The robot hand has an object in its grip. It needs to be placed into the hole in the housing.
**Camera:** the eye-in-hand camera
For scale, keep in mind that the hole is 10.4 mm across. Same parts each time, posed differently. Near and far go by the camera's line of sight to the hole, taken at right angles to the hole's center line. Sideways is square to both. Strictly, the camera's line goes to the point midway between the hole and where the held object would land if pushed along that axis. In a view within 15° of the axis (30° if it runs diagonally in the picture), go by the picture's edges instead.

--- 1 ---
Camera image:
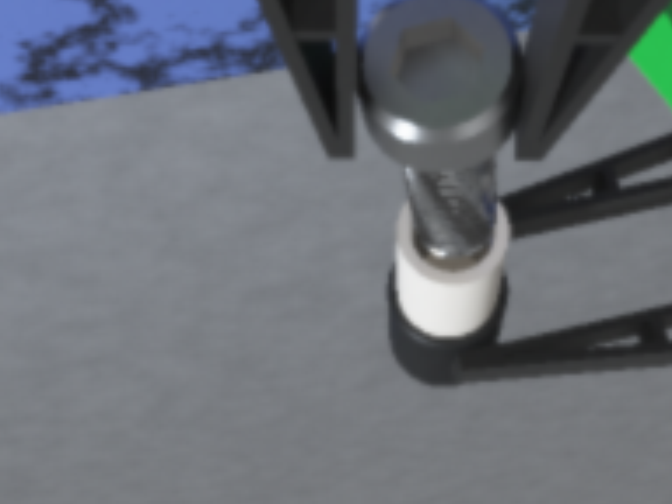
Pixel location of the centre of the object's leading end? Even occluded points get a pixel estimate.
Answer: (455, 219)

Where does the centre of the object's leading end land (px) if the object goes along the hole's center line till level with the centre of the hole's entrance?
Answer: (452, 242)

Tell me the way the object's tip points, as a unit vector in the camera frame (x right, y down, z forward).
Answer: [0.11, 0.29, 0.95]

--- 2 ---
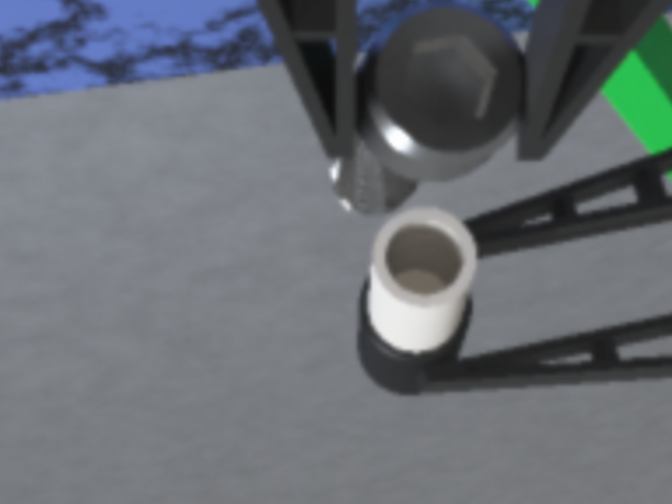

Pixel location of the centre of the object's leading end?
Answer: (370, 175)

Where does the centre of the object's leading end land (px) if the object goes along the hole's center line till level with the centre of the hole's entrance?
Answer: (367, 237)

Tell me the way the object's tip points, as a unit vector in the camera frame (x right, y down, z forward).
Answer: [-0.14, 0.13, 0.98]

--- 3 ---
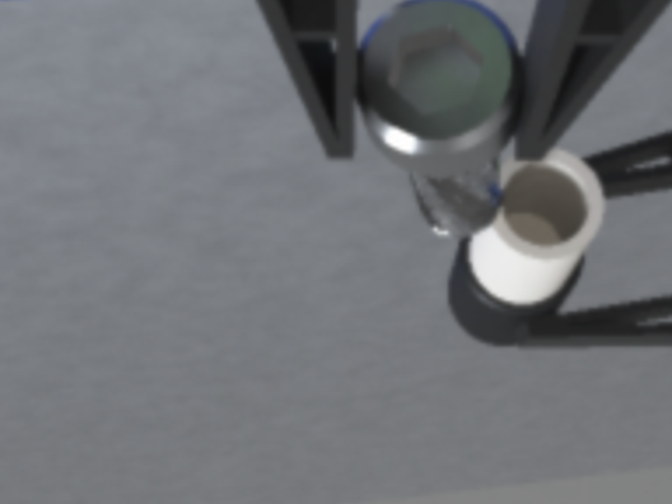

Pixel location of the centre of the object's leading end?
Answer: (460, 198)

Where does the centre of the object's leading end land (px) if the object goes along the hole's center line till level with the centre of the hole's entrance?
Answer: (459, 200)

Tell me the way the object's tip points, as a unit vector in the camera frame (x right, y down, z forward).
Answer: [0.13, 0.21, 0.97]

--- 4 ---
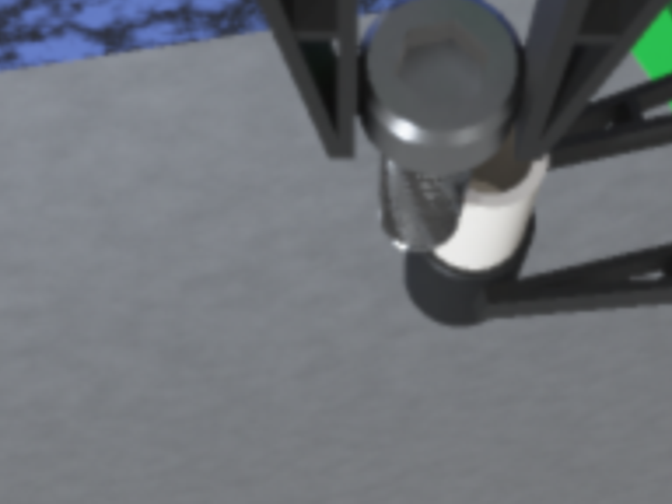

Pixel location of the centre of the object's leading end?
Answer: (419, 213)

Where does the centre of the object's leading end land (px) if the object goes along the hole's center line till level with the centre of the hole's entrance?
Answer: (419, 213)

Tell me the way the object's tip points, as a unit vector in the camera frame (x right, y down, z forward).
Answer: [0.01, 0.27, 0.96]

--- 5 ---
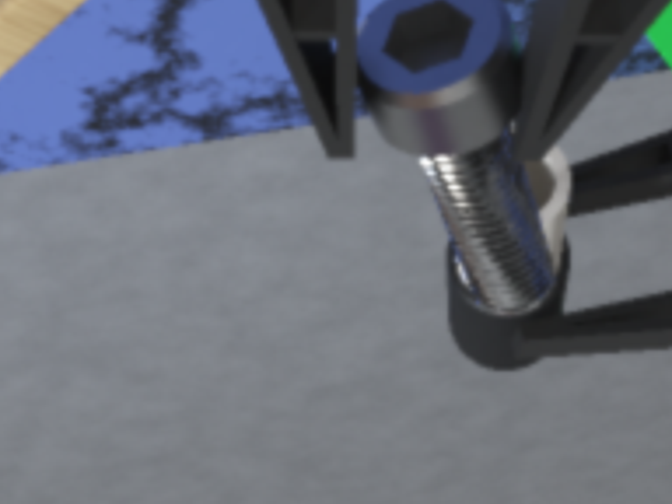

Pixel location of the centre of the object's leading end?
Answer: (513, 280)

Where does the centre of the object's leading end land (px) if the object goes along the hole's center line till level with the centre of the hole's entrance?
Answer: (512, 291)

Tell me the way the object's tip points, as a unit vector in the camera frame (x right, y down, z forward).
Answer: [0.28, 0.52, 0.81]

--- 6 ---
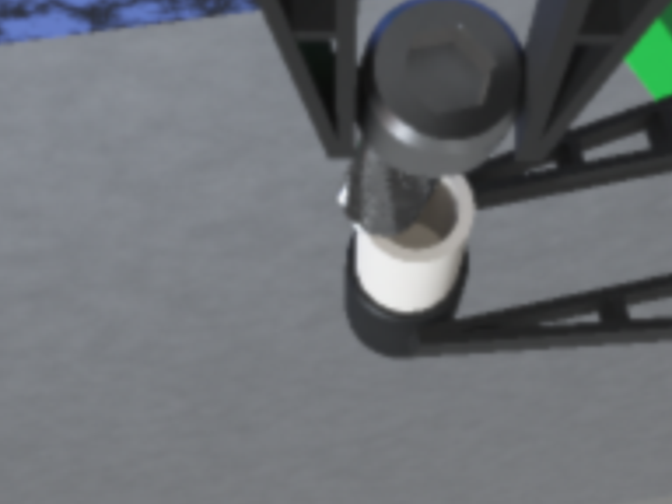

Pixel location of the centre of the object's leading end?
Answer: (380, 197)

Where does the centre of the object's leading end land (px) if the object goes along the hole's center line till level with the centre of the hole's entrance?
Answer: (379, 206)

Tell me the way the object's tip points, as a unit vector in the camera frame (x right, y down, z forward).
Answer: [-0.11, 0.21, 0.97]

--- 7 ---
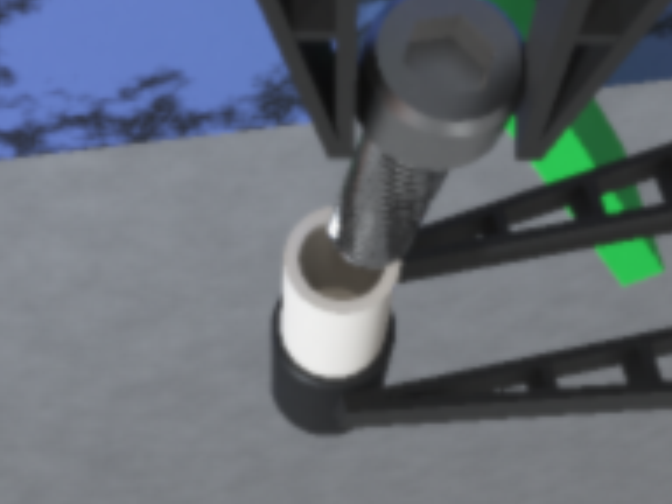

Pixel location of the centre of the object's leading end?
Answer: (369, 230)

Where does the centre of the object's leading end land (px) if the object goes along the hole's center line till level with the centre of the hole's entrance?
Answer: (367, 241)

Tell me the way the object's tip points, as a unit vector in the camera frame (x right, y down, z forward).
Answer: [-0.15, 0.33, 0.93]

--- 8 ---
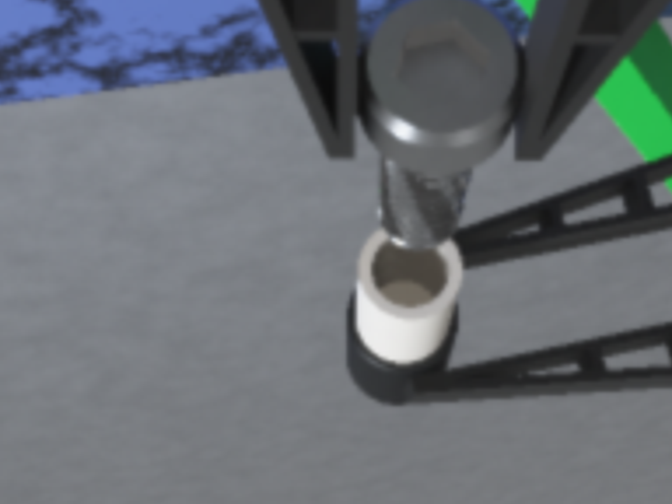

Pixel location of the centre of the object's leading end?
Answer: (419, 211)

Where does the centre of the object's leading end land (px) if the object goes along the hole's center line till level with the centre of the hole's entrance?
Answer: (410, 269)

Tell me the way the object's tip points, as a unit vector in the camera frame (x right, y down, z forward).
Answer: [0.01, 0.26, 0.97]
